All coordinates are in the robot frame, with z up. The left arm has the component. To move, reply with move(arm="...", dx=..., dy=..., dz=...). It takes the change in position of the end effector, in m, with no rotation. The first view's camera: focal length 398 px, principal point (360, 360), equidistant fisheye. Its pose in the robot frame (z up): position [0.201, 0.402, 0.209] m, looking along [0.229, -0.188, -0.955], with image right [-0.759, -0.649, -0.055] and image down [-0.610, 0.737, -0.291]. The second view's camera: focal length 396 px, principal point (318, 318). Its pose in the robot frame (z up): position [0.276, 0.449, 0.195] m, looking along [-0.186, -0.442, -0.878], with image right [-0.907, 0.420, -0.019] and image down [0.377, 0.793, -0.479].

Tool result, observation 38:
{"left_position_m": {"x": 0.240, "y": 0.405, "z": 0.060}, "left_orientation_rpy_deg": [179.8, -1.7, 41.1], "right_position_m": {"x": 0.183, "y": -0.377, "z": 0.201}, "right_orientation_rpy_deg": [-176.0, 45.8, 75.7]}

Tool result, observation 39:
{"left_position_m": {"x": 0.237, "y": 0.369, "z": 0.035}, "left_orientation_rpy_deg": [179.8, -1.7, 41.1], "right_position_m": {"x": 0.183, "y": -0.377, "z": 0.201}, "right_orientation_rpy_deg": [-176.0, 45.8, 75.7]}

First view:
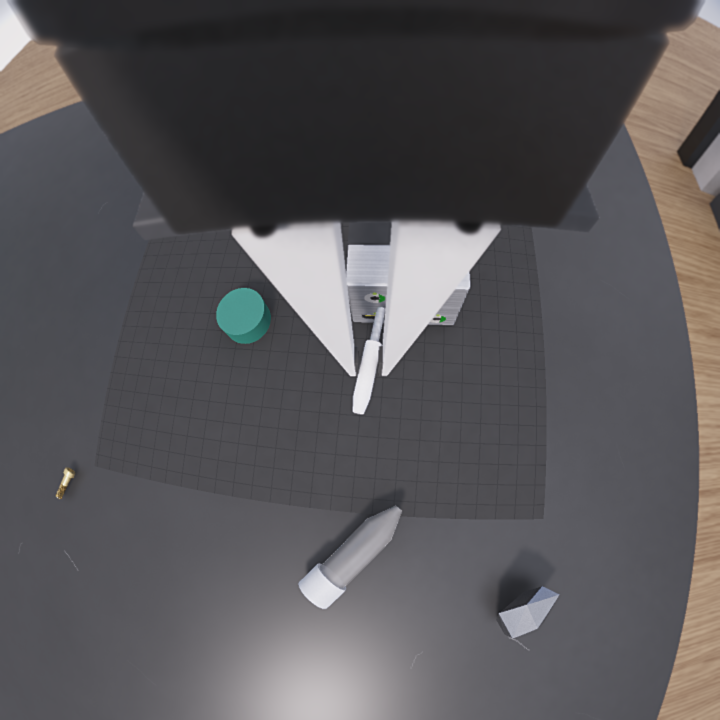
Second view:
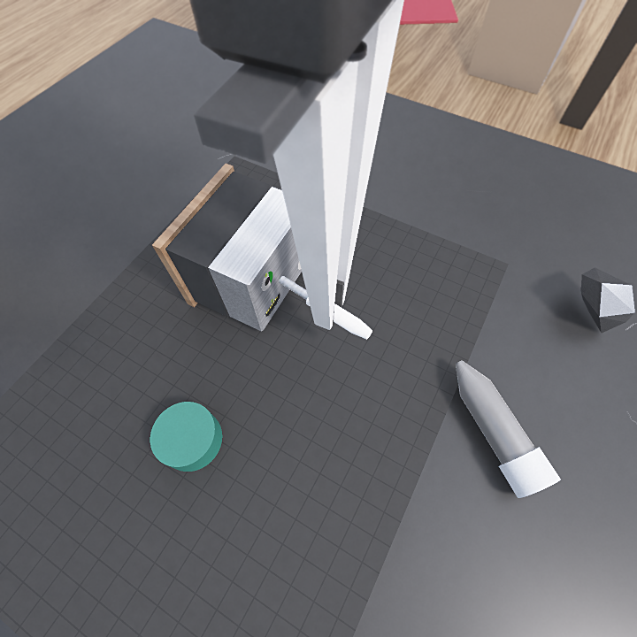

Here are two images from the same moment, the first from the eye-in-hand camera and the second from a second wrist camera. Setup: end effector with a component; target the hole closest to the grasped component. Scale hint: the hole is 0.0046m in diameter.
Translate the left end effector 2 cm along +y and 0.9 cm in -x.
move(arm="left", dx=-0.009, dy=0.020, dz=0.000)
